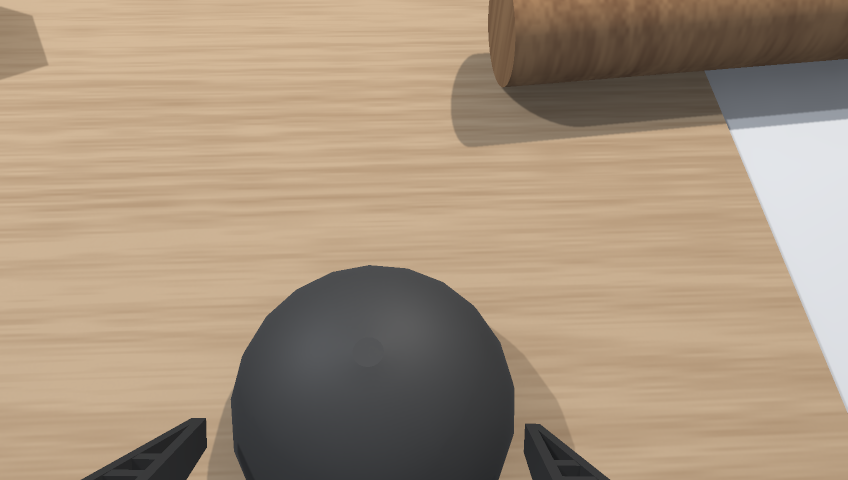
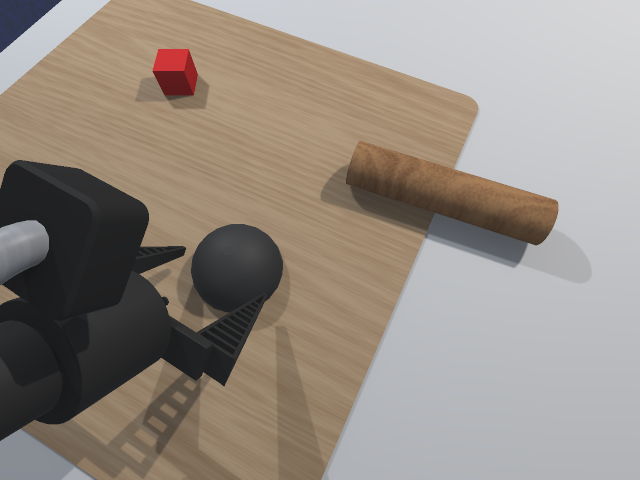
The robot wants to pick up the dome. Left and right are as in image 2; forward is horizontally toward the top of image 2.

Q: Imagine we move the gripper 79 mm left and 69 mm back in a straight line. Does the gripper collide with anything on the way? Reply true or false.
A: false
